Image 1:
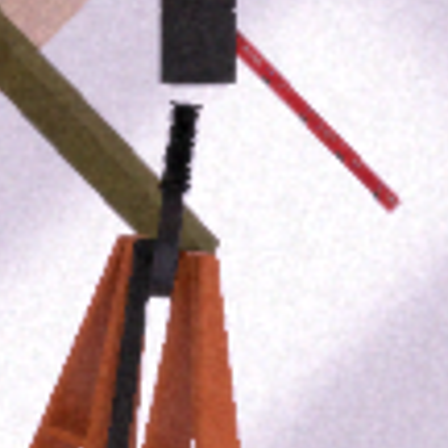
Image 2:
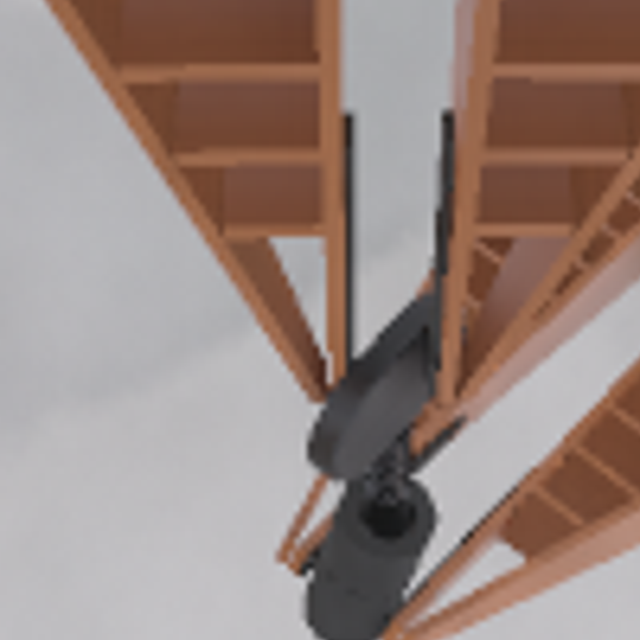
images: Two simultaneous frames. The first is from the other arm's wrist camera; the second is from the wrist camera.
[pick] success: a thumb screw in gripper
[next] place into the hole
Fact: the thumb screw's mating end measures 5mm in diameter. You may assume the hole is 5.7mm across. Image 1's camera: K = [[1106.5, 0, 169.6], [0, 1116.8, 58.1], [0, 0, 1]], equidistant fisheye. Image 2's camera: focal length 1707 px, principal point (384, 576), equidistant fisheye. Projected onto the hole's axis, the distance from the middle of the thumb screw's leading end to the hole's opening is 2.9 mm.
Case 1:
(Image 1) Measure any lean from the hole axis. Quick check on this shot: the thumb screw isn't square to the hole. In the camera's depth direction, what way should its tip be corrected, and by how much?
Away from the camera, 6°

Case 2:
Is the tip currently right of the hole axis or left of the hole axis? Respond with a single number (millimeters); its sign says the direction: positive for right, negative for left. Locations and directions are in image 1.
-2

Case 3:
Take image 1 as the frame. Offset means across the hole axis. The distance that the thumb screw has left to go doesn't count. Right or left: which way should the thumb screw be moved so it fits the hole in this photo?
right

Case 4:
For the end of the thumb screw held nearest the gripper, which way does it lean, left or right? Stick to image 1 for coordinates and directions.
left

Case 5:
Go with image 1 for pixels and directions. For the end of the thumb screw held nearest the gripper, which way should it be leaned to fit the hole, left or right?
right
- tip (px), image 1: (186, 103)
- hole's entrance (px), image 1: (198, 82)
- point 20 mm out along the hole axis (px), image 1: (198, 230)
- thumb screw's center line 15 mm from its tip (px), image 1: (171, 213)
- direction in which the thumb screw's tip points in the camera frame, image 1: [0.14, -0.99, 0.03]
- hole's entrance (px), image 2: (387, 513)
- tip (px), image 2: (386, 484)
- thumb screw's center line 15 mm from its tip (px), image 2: (388, 408)
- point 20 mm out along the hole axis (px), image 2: (429, 415)
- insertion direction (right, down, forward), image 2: [-0.19, 0.42, 0.89]
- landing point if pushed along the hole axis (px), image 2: (381, 498)
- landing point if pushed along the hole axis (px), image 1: (186, 81)
